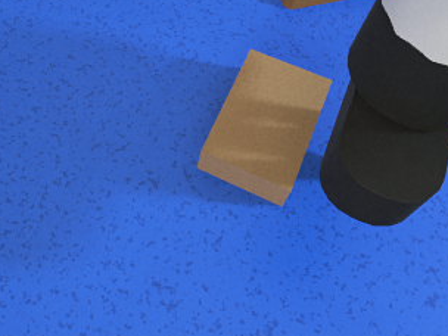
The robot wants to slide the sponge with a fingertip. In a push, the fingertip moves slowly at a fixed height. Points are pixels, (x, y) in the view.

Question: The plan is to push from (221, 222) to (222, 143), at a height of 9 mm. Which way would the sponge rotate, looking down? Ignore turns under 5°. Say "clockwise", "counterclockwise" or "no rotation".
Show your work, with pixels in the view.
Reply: In the view, it goes mostly up.
The center of mass is at (265, 123).
The push's line passes left of the center of mass.
Pushing up, left of the center of mass, turns it clockwise.
Answer: clockwise
